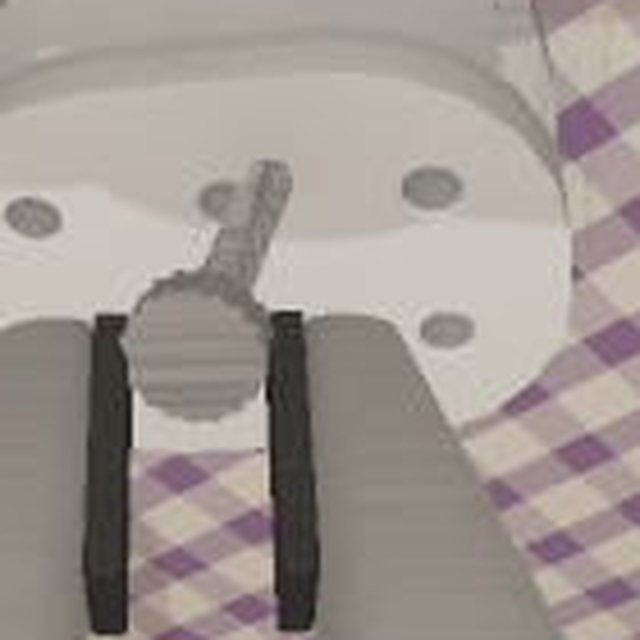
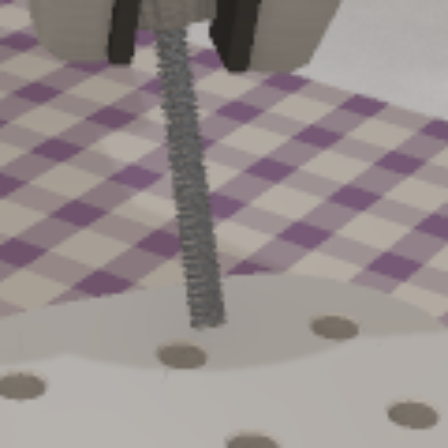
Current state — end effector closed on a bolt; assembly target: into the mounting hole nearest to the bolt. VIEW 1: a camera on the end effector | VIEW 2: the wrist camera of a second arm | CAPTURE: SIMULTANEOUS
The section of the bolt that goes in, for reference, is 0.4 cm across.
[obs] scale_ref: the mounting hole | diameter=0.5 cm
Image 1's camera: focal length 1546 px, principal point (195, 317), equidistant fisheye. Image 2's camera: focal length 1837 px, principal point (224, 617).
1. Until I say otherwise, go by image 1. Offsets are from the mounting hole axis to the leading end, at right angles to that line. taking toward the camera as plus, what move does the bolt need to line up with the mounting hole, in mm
-4.2 mm

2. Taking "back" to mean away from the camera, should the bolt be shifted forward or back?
back

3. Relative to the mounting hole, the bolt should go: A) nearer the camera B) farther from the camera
B

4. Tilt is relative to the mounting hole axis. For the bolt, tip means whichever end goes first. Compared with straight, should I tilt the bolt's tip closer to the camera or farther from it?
Closer to the camera.

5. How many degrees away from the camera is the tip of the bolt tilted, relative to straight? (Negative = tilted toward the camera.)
20.2°

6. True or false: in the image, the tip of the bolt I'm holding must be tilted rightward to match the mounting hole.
False

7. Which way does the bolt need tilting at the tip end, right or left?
Left

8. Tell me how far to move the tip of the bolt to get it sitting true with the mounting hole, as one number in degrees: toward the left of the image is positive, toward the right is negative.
7.0°

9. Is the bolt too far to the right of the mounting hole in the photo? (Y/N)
Y

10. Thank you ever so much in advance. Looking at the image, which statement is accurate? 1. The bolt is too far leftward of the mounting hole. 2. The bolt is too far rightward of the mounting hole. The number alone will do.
2
